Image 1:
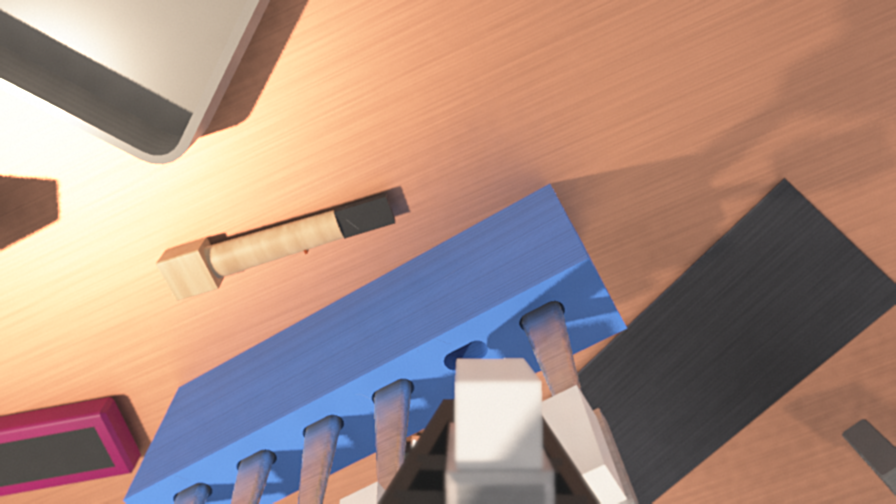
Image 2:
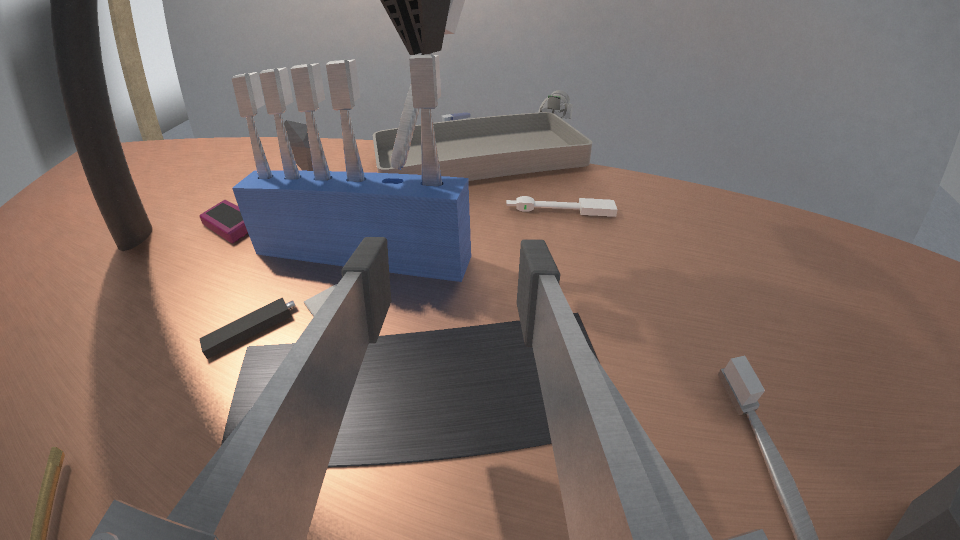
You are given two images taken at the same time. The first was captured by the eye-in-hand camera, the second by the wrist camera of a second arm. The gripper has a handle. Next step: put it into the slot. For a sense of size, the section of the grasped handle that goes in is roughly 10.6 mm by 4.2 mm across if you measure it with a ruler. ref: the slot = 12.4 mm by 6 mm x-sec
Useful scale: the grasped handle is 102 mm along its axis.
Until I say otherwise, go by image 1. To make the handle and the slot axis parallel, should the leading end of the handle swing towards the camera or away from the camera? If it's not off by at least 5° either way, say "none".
Towards
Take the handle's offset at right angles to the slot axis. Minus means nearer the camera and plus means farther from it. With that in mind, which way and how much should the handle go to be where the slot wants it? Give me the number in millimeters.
+1.4 mm
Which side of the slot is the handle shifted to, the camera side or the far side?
The camera side, 1.4 mm.
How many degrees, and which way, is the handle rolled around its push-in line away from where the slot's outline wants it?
30° clockwise.
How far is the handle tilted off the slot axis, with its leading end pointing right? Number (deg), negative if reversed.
0
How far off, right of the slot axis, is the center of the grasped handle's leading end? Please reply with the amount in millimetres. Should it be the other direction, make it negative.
2.7
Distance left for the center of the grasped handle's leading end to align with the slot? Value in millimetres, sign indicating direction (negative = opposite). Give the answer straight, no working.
2.7
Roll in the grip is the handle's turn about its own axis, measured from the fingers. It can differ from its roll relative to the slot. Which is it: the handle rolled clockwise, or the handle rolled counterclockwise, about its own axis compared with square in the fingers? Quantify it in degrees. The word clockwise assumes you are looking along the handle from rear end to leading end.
Counterclockwise, 2°
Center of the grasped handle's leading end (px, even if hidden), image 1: (478, 366)
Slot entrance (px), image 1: (465, 355)
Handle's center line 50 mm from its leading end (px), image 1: (484, 402)
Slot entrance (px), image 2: (392, 181)
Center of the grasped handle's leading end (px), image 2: (396, 168)
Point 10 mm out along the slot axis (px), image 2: (390, 164)
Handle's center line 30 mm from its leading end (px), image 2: (410, 113)
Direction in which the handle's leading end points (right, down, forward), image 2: [-0.26, 0.93, 0.25]
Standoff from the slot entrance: 7.4 mm
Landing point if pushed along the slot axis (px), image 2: (398, 181)
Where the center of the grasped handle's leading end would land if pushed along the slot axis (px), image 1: (475, 349)
